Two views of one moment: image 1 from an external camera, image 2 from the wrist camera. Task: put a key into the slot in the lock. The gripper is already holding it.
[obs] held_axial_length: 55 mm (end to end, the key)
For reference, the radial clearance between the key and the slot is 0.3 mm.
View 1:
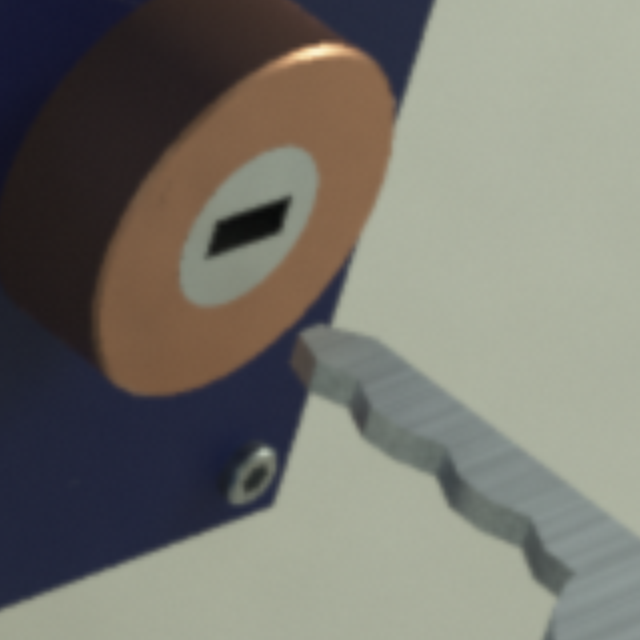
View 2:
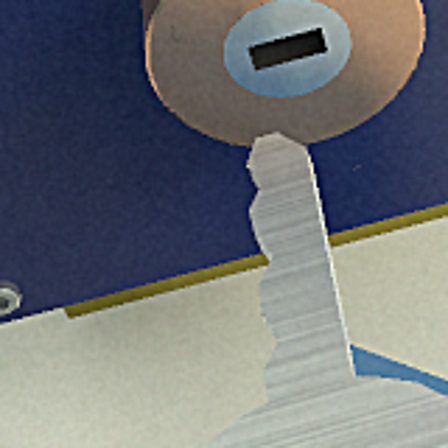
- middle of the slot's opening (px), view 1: [248, 226]
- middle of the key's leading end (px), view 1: [305, 343]
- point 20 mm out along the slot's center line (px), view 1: [449, 379]
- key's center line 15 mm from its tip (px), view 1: [459, 461]
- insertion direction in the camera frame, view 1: [-0.59, -0.59, 0.54]
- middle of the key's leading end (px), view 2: [269, 144]
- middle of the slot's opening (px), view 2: [287, 49]
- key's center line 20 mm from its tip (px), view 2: [298, 311]
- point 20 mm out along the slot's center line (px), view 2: [316, 193]
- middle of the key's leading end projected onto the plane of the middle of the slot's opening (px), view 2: [258, 74]
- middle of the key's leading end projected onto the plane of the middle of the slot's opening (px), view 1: [203, 265]

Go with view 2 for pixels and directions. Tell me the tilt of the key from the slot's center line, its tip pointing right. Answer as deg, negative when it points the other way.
0

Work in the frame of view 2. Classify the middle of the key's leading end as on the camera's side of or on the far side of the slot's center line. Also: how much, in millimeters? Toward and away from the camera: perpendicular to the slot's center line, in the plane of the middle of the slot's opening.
2.6 mm to the far side

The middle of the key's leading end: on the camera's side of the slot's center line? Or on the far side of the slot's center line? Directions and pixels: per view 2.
far side
